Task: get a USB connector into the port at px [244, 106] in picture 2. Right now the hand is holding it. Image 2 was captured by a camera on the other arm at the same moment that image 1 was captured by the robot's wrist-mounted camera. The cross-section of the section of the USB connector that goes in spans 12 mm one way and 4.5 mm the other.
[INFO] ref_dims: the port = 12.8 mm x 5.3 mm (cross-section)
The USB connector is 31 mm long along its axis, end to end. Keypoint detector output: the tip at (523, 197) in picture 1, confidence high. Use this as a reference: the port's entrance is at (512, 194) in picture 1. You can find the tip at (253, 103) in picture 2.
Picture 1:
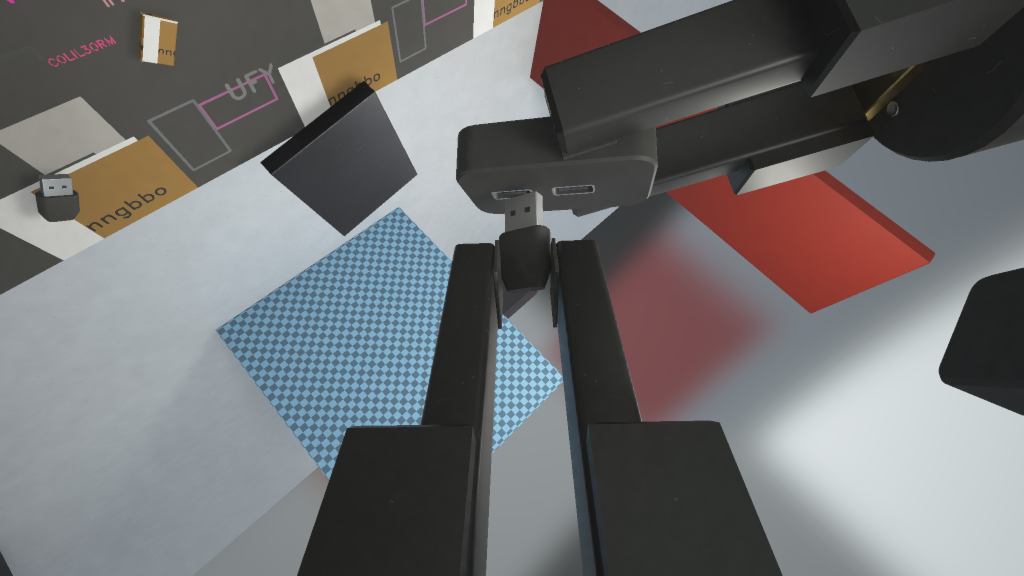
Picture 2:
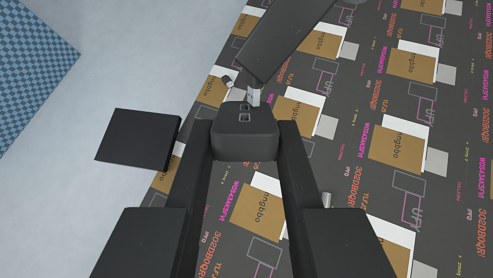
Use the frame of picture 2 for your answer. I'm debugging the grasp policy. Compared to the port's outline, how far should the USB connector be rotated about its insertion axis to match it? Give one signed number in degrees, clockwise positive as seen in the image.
19°

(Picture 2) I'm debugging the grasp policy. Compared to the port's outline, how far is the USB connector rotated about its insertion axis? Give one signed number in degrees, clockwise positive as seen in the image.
-19°

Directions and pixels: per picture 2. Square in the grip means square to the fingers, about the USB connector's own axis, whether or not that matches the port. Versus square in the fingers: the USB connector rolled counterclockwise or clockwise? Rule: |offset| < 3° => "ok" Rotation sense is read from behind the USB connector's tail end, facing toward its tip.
Counterclockwise

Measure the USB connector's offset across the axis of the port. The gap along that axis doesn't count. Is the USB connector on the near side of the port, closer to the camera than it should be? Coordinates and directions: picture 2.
Yes

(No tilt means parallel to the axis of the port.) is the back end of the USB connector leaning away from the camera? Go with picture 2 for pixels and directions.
no

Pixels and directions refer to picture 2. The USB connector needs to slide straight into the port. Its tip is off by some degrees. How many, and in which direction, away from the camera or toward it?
2 degrees, away from the camera.
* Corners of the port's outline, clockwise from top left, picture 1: (492, 192), (529, 190), (532, 196), (496, 198)
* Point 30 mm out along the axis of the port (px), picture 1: (511, 279)
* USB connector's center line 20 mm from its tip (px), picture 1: (524, 255)
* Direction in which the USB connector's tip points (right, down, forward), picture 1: [-0.02, -0.98, 0.22]
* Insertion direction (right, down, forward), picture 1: [0.02, -0.98, 0.19]
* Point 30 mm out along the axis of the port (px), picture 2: (245, 61)
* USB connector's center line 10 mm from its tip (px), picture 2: (253, 89)
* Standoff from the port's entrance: 4 mm
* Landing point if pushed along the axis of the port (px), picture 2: (253, 109)
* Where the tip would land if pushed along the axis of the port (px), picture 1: (523, 186)
